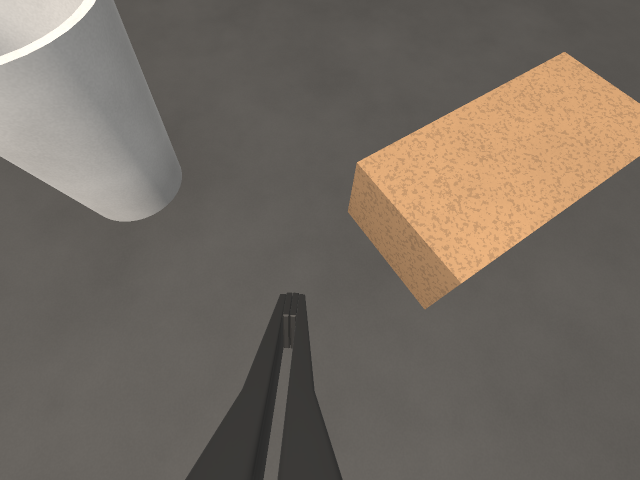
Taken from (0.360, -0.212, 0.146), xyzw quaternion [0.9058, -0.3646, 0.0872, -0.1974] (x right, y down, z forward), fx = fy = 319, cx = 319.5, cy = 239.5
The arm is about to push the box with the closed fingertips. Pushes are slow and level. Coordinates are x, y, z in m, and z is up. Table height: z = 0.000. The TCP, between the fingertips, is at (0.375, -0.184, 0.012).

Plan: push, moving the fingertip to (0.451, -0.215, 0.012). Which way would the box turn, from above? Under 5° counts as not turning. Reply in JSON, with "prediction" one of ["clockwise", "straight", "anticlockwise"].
{"prediction": "anticlockwise"}
